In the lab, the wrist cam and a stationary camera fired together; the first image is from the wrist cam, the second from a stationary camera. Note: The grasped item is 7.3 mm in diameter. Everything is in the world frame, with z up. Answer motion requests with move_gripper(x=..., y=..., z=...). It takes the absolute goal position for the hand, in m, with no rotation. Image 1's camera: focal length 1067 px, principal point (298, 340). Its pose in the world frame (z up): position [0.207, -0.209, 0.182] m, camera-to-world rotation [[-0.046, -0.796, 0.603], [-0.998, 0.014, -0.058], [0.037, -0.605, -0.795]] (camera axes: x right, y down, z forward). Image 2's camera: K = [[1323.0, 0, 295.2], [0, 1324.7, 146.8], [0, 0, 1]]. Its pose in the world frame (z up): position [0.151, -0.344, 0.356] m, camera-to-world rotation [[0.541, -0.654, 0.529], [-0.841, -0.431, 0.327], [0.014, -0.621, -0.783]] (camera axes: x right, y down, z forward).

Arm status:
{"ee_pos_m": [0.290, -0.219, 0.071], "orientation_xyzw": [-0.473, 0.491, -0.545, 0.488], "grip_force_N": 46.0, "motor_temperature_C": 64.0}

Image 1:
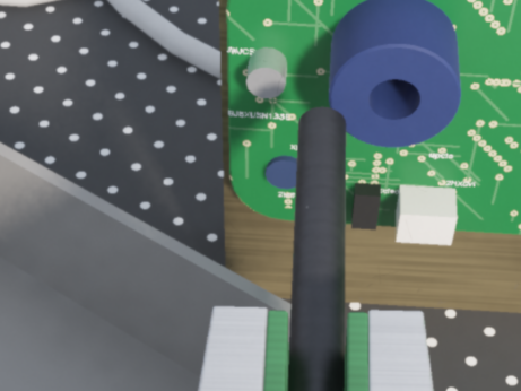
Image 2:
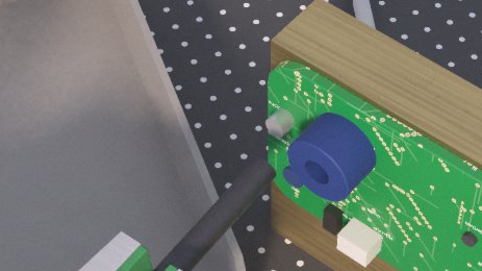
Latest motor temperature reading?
64.0 C
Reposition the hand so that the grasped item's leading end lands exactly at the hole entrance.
move_gripper(x=0.297, y=-0.231, z=0.070)
